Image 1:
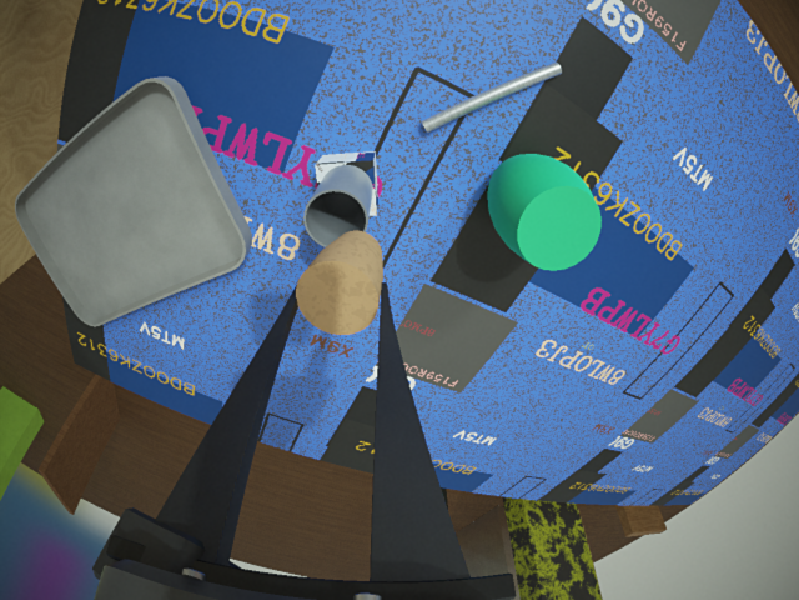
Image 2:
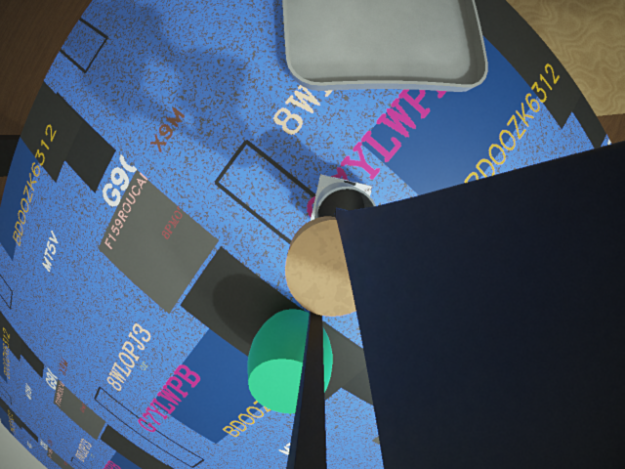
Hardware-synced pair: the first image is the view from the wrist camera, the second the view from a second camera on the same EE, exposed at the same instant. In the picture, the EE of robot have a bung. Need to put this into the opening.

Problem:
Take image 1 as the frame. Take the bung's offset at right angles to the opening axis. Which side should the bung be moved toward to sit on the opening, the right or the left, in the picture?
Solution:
left
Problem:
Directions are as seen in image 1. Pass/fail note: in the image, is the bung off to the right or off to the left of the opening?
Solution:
Off to the right
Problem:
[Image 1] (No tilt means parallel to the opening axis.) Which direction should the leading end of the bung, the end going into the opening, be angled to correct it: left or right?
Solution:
left
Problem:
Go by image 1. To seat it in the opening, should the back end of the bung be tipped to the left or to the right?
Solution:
right
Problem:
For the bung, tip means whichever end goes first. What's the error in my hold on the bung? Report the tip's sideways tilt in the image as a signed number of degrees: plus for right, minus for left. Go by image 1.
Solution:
7°
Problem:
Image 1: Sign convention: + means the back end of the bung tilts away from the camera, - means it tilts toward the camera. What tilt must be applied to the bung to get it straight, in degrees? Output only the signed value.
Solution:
+3
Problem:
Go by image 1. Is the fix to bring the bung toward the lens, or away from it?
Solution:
Toward the lens, 6.6 mm.
